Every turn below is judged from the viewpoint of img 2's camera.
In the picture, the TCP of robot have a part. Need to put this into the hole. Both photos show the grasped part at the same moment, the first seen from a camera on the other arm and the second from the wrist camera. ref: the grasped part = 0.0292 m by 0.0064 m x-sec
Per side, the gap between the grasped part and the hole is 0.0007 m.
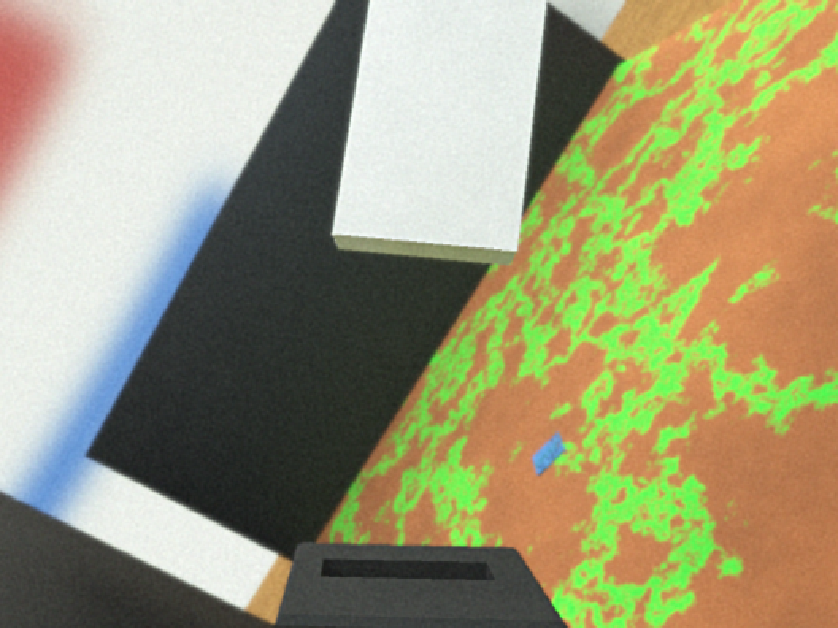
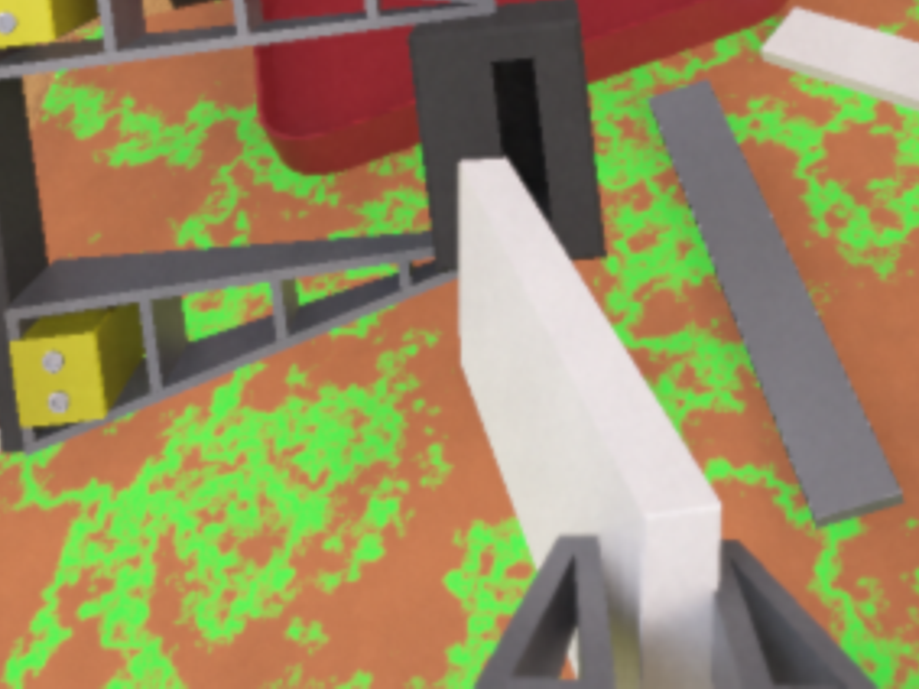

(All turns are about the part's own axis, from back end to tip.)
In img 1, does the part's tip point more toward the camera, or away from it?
Toward
